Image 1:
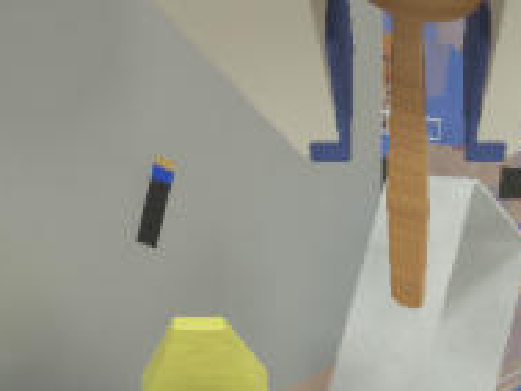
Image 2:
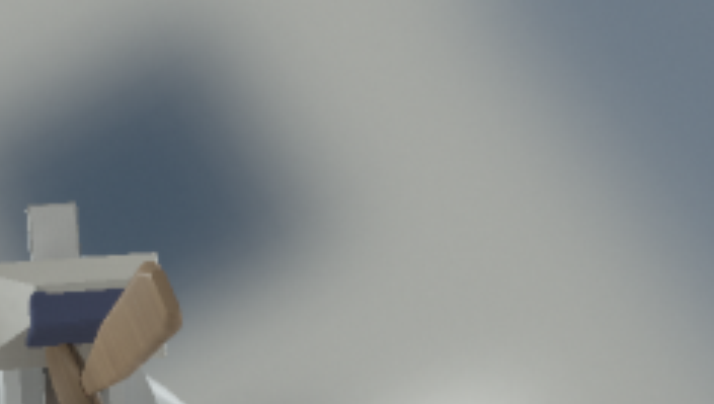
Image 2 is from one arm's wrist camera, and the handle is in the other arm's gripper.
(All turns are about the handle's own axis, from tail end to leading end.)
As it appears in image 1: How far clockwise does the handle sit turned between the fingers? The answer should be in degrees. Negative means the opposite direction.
+18

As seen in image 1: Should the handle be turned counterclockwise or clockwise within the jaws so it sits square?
counterclockwise

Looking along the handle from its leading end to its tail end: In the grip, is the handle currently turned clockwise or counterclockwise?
counterclockwise
